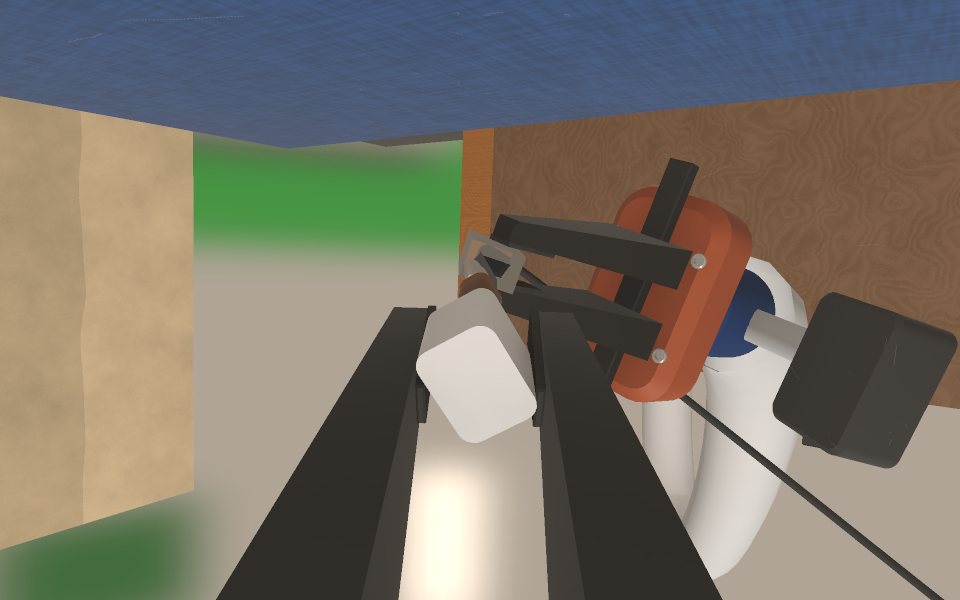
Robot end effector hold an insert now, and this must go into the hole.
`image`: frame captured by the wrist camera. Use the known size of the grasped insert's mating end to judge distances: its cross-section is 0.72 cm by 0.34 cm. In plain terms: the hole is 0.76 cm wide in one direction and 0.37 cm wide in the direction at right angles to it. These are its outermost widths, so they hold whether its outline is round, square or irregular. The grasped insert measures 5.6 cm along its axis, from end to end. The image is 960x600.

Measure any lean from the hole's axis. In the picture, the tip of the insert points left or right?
right

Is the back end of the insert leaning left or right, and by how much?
Left, 3°

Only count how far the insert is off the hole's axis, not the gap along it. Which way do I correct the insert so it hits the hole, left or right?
right

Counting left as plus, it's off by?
2.7 mm

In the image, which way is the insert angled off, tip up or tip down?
Tip up

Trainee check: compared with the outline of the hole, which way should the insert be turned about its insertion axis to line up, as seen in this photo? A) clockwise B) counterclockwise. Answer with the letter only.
B

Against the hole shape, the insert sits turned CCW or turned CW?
CW

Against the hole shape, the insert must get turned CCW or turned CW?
CCW
